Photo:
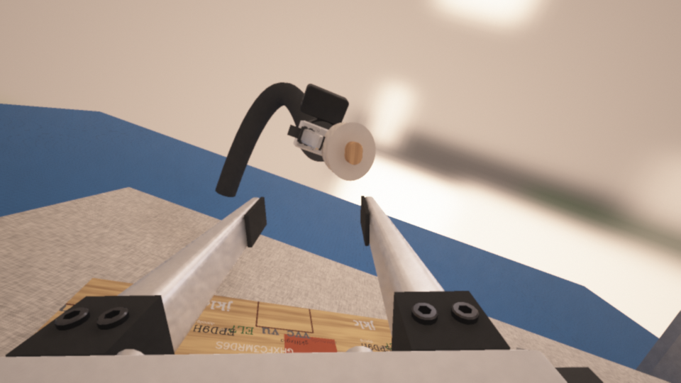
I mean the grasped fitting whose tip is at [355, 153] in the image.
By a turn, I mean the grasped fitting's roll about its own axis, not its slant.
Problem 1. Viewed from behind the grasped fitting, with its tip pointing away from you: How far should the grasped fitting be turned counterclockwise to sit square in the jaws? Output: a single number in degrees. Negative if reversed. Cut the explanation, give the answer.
18
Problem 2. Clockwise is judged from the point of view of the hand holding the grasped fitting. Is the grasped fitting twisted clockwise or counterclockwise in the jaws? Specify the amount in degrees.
clockwise, 18°
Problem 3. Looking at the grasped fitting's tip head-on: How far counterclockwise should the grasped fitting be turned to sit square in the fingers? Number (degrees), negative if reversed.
-18
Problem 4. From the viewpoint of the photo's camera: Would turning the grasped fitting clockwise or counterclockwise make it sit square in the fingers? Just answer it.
clockwise
